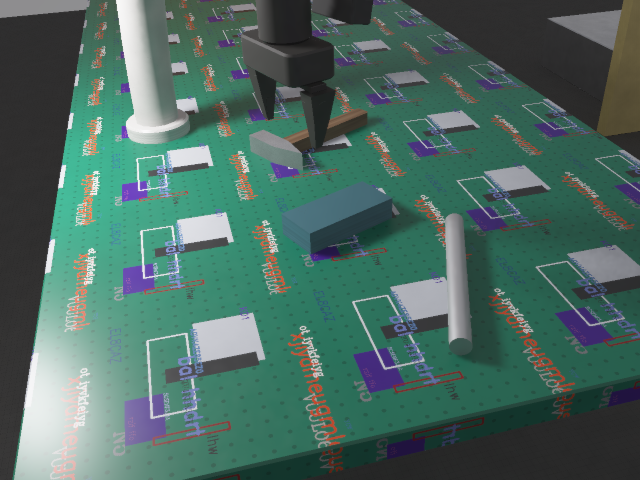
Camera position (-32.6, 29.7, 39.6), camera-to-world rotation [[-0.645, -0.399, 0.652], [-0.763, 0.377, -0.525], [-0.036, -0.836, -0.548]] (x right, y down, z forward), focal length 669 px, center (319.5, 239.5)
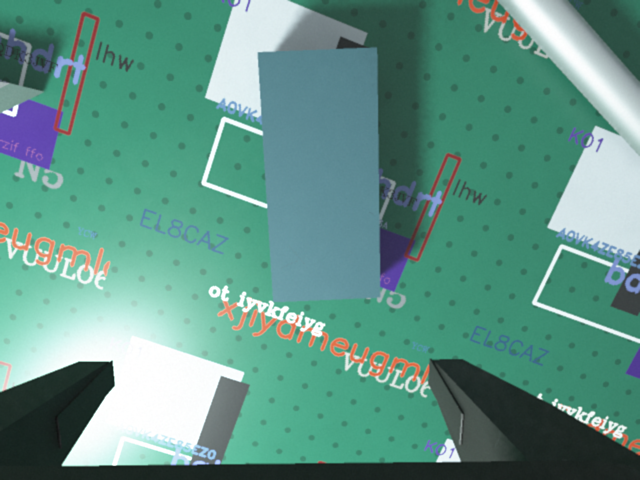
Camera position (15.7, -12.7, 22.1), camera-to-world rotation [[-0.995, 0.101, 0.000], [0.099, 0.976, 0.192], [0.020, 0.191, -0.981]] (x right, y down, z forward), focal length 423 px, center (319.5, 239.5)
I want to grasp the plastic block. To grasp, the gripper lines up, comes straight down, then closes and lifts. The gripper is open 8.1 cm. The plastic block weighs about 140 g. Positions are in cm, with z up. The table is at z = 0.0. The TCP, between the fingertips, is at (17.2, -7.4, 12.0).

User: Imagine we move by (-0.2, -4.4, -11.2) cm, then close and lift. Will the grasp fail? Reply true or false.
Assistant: true

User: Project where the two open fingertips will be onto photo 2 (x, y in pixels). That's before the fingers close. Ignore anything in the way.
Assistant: (204, 178) and (367, 178)

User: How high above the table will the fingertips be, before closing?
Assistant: 0.8 cm
